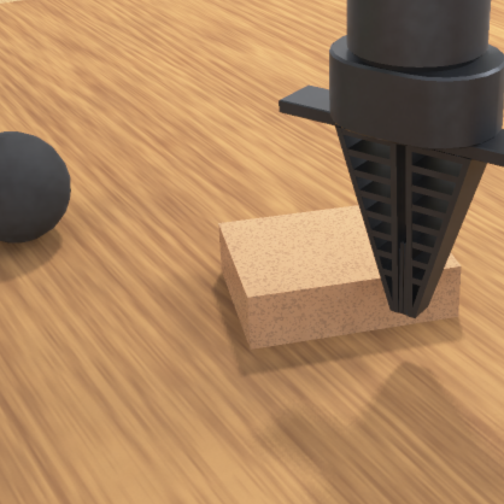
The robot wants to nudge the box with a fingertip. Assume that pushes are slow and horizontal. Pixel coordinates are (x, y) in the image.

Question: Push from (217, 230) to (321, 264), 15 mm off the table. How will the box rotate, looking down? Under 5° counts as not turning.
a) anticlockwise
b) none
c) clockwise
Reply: a
